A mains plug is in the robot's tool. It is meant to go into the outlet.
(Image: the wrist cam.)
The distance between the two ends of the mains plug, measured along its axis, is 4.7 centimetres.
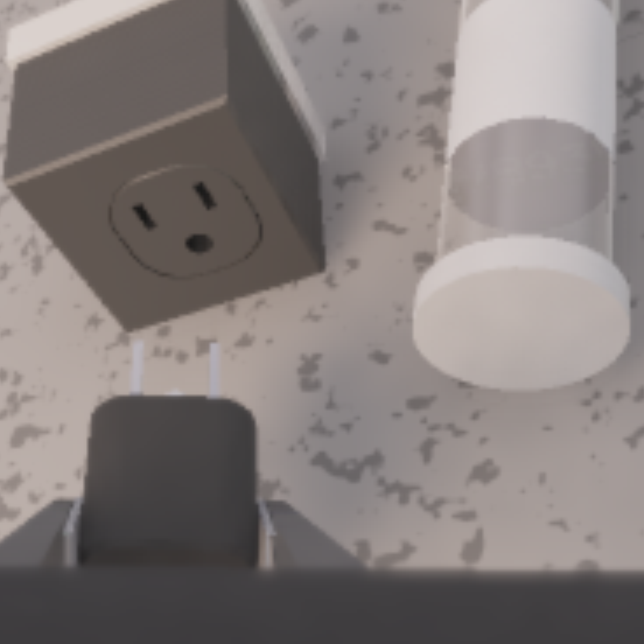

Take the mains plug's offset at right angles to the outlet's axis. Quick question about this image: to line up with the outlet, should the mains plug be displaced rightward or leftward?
It should be displaced rightward.
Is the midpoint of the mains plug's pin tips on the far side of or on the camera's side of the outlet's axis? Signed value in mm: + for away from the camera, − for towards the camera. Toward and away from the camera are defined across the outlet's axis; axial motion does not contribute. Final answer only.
-3
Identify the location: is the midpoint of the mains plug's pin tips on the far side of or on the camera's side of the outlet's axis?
Camera's side
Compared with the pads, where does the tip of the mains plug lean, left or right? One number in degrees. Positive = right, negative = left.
2
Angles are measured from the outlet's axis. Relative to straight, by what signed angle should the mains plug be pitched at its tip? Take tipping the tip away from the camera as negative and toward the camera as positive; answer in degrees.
+7°
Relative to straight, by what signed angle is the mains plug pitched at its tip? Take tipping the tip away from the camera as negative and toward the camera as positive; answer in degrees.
-7°
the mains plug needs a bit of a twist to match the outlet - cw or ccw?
ccw
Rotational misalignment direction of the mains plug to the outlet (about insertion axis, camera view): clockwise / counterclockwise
clockwise
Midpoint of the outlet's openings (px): [186, 224]
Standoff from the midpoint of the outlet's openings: 38 mm
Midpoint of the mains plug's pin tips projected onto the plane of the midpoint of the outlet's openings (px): [177, 212]
